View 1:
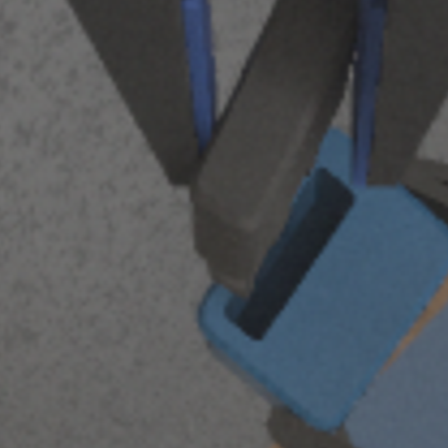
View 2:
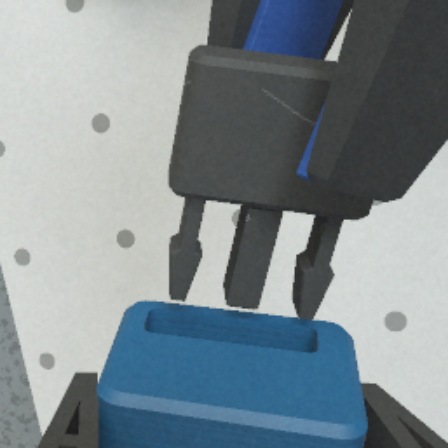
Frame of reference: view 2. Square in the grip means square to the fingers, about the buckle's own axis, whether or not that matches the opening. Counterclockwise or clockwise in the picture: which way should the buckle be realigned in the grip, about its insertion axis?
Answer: counterclockwise
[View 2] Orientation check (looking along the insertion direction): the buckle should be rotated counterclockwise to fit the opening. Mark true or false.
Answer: False
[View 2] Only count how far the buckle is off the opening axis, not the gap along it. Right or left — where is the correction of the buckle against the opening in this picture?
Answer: Left
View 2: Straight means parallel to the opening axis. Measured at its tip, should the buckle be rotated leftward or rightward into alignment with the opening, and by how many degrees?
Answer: Rightward, 6°
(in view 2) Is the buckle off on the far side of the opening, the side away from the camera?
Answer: Yes
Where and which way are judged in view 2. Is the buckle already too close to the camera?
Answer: No
